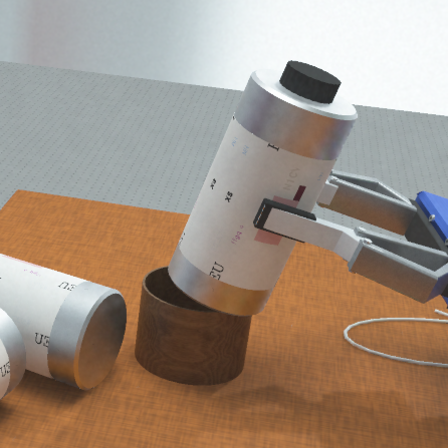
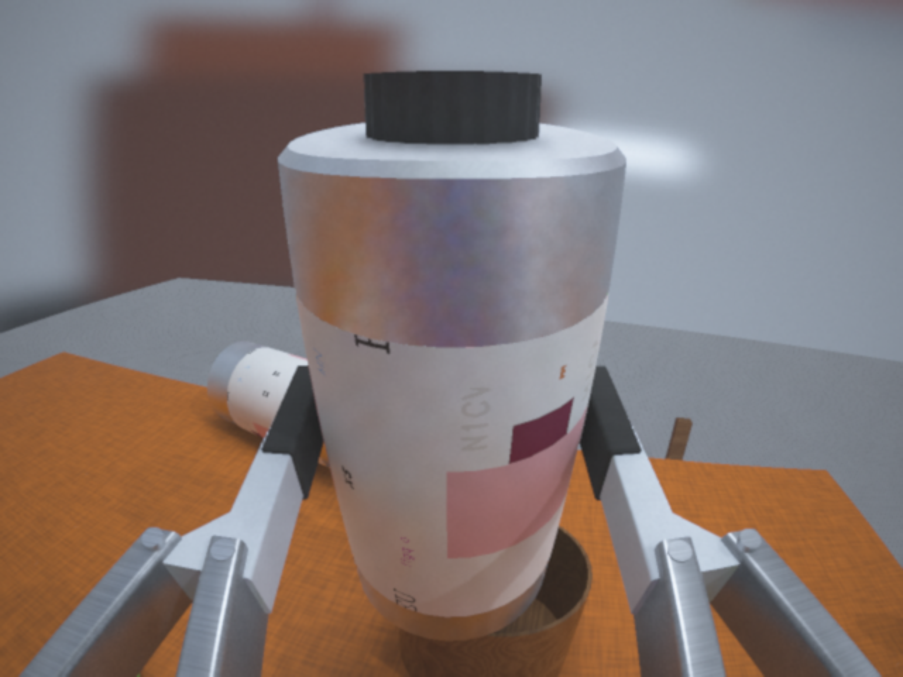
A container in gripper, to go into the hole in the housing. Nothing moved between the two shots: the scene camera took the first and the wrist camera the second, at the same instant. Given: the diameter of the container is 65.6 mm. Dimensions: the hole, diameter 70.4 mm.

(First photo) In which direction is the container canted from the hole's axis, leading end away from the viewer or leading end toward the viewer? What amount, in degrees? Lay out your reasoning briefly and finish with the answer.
If it were straight, the container would be seen about 66° from end-on
It's seen about 66° from end-on
Its upper end leans 66 - 66 = 0°
=> 0°

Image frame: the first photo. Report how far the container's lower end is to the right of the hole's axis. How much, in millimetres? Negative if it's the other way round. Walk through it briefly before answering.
Leading end at (215,288), hole at (198,287)
Gap along the axis ≈ 8.0 mm
Pushed straight in, it lands at (213,299)
Its miss has a component of 16.6 px to the right
Scale that way ≈ 1.57 px/mm
Offset = 16.6 / 1.57 = 10.6 mm
=> 10.6

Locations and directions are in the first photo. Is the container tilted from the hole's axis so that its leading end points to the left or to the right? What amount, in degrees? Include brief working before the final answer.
Leading end at (215,288)
50 mm back along its center line: (246,220)
If it were straight, that would be at (225,215)
The difference has a component of 21.1 px to the right
At about 1.65 px/mm, that's 21.1 / 1.65 = 12.8 mm
Its upper end leans asin(12.8 / 50) = 15° that way, so its leading end points to the left
=> Left, 15°

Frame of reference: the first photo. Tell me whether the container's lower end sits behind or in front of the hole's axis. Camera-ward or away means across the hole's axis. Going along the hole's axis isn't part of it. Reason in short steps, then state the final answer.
The first photo: leading end at (215,288), hole at (198,287)
The second photo: leading end at (451,559), hole at (496,562)
Let g be the gap along the axis, d the offset away from the first photo's camera, and s the offset to the right in the first photo
s ≈ 10.6 mm
In the first photo it looks 0.7 mm out along the axis: 0.91 g + 0.41 d = 0.7
In the second photo it looks -16.0 mm across the axis (right is positive): 1.0 d + 0.02 s = -16.0
Solving: g = 8.1 mm, d = -16.2 mm
=> In front

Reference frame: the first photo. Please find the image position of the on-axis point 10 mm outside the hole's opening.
(200,273)

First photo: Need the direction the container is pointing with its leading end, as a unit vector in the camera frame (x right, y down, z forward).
[-0.31, 0.84, 0.44]

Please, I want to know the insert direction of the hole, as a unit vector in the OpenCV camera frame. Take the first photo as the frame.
[-0.07, 0.91, 0.40]

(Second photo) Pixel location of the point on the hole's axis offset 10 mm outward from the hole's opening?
(500,542)

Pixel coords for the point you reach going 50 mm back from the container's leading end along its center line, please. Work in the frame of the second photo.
(451,464)

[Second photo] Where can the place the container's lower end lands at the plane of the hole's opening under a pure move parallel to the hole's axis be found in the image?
(450,575)
